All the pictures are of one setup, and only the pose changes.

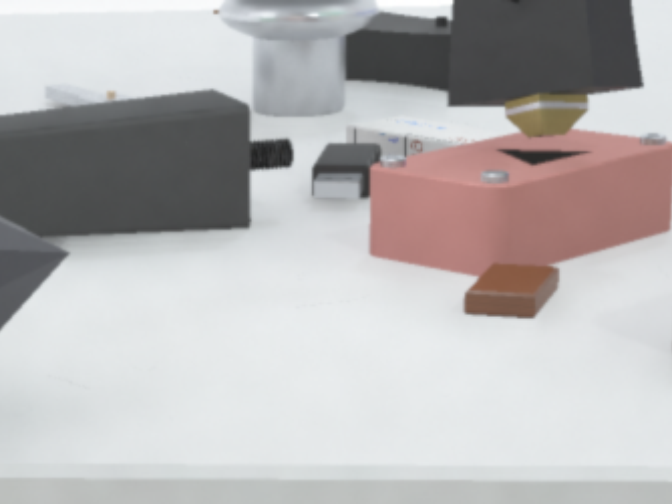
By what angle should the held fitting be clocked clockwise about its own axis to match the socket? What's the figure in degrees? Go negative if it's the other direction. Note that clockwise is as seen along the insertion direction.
2
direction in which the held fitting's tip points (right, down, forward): [0.07, 0.99, 0.09]
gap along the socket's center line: 5.1 mm

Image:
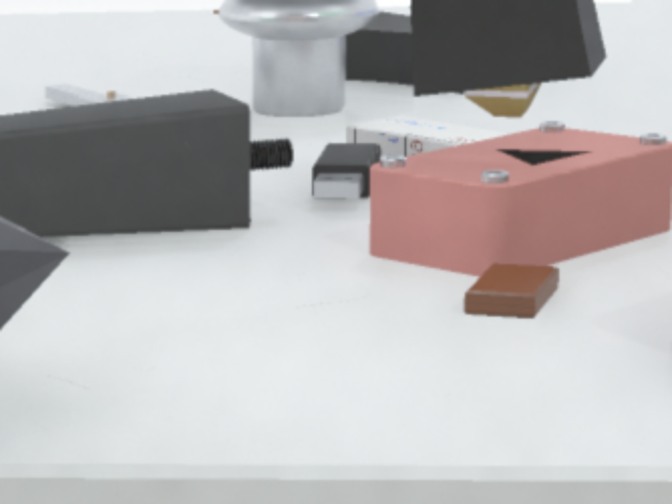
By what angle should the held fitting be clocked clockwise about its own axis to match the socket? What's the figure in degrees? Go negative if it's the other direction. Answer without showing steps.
26
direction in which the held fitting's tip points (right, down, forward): [0.19, 0.92, 0.35]
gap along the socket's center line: 10.4 mm

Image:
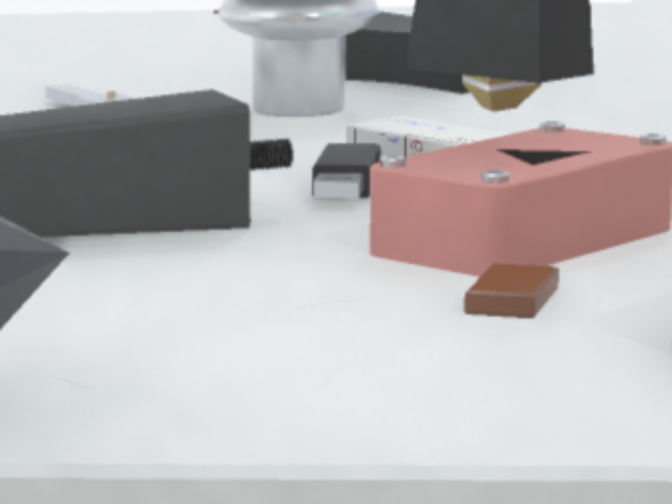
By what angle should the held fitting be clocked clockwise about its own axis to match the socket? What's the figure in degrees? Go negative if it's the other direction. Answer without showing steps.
-3
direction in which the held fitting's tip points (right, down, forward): [0.03, 0.95, 0.31]
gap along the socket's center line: 9.7 mm

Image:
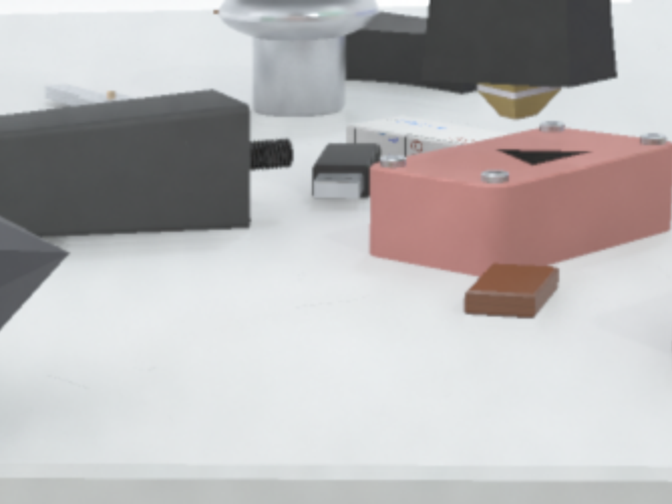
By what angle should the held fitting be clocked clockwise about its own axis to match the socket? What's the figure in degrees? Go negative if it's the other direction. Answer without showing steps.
3
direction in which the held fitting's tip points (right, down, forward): [0.05, 0.95, 0.30]
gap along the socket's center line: 9.0 mm

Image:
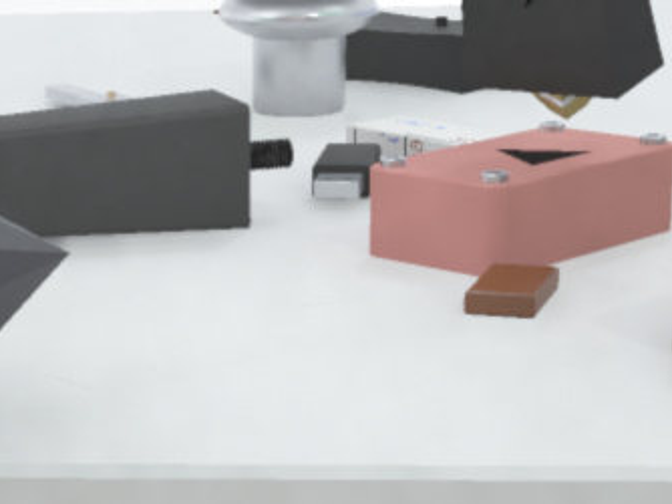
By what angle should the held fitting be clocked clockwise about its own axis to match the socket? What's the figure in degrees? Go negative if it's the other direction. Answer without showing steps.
3
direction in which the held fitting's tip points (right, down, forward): [0.24, 0.85, 0.48]
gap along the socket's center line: 10.7 mm

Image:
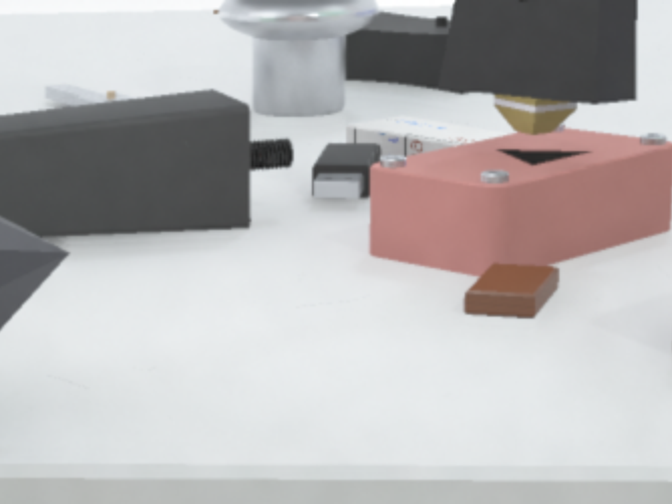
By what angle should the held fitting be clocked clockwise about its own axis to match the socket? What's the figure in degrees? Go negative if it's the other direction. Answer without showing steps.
7
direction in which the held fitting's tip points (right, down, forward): [-0.03, 0.96, 0.27]
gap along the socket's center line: 6.1 mm

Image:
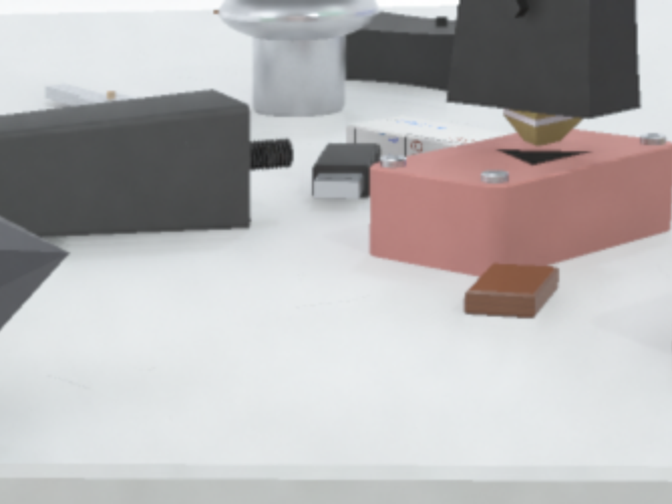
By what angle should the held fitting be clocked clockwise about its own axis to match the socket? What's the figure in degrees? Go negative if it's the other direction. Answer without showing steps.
0
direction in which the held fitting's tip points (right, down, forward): [0.03, 0.94, 0.33]
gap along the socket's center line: 3.0 mm

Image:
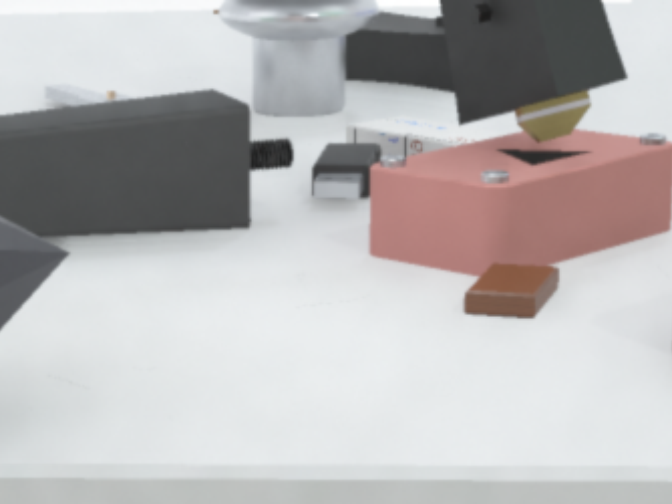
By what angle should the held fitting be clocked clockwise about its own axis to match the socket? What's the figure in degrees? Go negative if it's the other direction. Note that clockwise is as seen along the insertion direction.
-16
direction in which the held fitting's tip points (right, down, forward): [0.25, 0.96, 0.10]
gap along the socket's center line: 3.3 mm
